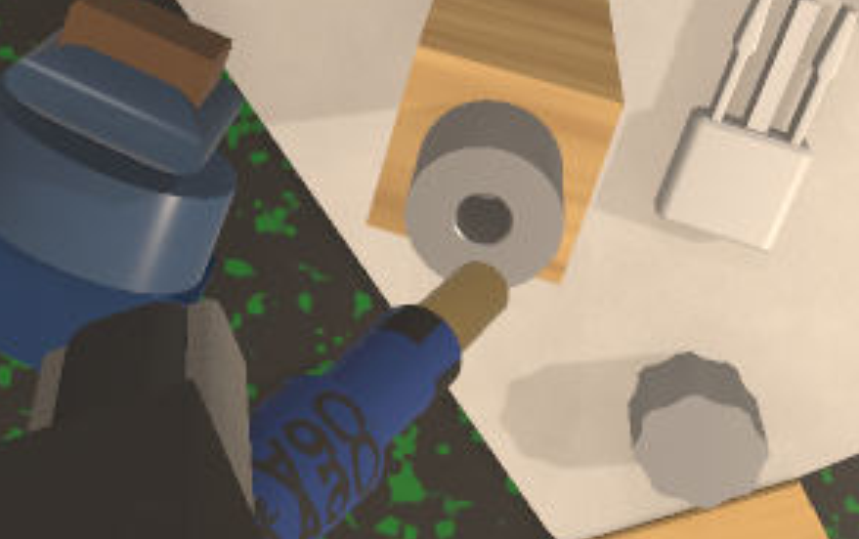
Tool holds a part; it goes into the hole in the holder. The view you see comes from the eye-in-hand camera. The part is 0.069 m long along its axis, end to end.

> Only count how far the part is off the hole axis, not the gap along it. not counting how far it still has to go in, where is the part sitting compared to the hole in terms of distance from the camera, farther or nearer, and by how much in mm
nearer, 6 mm
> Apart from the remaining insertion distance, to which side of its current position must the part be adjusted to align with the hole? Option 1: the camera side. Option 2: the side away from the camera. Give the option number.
2
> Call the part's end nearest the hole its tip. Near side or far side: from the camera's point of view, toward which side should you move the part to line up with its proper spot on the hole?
Far side
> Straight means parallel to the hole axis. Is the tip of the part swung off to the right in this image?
Yes.
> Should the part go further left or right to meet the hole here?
left
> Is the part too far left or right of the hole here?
right
